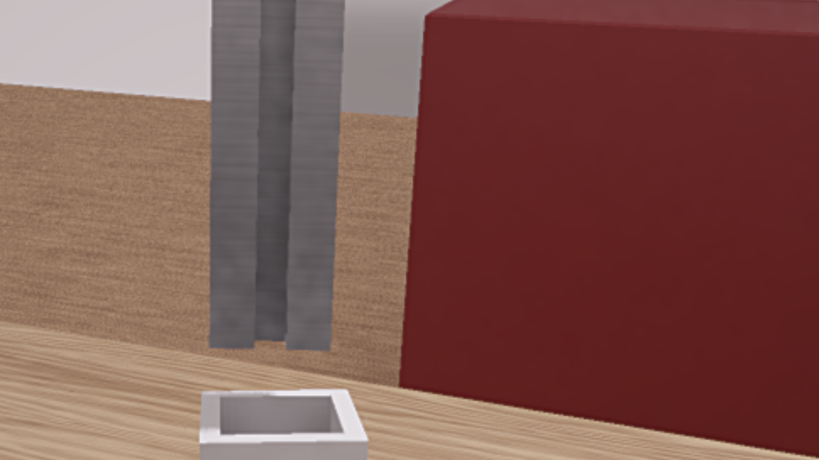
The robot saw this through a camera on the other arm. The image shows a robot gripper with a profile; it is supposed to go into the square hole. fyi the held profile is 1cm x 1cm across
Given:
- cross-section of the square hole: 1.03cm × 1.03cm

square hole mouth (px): (279,414)
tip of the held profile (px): (269,334)
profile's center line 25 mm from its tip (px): (276,32)
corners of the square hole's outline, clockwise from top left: (219,396), (331,395), (345,433), (220,435)
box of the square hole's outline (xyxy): [219, 395, 345, 435]
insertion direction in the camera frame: [-0.01, 0.96, 0.28]
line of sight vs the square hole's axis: 71°
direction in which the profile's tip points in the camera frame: [-0.03, 0.96, 0.27]
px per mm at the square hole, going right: 11.4
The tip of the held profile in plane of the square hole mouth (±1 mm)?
no
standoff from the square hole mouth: 0.67 cm
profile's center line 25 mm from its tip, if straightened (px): (270,32)
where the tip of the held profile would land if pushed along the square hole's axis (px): (269,408)
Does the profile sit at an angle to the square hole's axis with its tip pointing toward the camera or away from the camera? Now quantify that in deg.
0°
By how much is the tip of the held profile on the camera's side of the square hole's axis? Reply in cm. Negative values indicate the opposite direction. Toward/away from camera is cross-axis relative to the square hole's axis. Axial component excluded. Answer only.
-0.16
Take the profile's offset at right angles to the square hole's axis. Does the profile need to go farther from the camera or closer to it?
Closer to the camera, by 1.6 mm.
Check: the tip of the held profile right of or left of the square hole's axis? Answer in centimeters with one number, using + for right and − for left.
-0.08
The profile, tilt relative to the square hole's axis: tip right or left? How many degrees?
left, 1°
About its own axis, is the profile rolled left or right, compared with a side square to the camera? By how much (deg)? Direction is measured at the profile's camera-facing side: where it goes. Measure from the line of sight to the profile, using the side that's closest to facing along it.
right, 1°
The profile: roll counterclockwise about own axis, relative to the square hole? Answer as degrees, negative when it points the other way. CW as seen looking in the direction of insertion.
-3
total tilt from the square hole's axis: 1°
